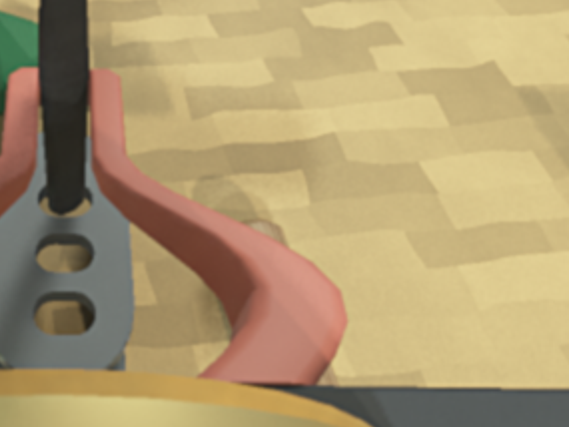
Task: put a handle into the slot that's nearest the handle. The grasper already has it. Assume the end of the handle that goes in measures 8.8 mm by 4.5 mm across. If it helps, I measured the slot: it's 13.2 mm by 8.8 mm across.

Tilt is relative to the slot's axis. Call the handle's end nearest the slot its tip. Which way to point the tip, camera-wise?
Toward the camera.

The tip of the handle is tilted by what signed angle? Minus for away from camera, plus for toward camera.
-2°

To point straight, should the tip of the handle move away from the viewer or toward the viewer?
toward

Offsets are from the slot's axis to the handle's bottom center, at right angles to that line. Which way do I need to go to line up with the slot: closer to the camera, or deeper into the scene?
Deeper into the scene.

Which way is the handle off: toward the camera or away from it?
Toward the camera, 2.7 mm.

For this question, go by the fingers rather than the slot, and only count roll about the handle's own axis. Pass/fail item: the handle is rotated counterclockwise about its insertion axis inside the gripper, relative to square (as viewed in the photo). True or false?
True

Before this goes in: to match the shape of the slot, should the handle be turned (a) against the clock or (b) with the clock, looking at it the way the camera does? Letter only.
b

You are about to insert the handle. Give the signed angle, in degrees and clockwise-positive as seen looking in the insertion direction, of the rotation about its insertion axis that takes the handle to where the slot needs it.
+25°
